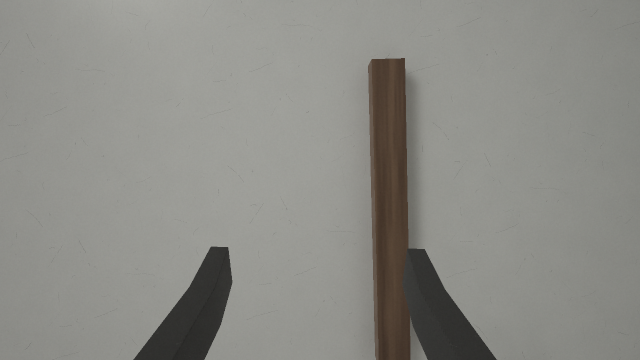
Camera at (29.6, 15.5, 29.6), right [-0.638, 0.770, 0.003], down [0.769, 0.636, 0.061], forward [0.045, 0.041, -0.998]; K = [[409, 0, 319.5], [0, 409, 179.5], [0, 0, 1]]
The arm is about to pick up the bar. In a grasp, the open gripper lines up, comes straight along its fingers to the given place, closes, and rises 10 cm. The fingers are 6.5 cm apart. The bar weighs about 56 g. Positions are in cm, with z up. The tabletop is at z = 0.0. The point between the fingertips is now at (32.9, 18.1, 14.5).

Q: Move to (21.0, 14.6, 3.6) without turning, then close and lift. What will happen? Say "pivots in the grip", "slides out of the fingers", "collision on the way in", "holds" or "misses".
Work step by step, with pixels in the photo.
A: Open fingertips: (343, 38) and (447, 39)
Their height above the table: 3.6 cm
Way in: clear.
Between the pads: nothing. They close 2.9 cm to the side of it.
Answer: misses

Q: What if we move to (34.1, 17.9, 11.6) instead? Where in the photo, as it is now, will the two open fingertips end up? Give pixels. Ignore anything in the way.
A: (222, 265) and (367, 267)

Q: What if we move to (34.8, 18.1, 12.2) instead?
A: (214, 284) and (364, 285)

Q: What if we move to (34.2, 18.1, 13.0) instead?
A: (218, 280) and (375, 281)

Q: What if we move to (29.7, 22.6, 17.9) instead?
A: (392, 310) and (614, 312)

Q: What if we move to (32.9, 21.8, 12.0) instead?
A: (307, 301) and (455, 302)

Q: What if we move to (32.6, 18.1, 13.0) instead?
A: (242, 250) and (401, 252)

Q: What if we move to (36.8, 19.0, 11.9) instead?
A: (202, 330) and (349, 331)
